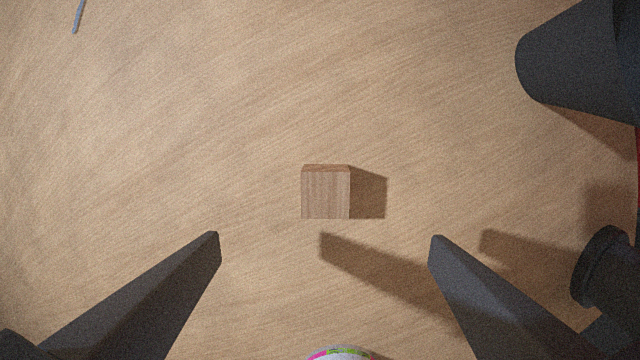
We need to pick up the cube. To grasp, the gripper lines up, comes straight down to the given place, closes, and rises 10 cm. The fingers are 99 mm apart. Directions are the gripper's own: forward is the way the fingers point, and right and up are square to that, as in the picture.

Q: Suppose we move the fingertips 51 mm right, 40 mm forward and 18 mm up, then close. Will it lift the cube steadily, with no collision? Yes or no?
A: No

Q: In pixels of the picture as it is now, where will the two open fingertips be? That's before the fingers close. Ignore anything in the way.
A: (328, 190) and (483, 191)

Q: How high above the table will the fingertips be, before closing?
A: 13 mm

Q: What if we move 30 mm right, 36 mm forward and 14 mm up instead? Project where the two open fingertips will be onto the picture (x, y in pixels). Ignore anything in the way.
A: (290, 198) and (457, 199)

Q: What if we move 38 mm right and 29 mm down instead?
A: (300, 301) and (482, 292)

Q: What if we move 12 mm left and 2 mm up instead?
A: (197, 240) and (406, 246)

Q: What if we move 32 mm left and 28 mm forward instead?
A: (187, 222) and (357, 228)
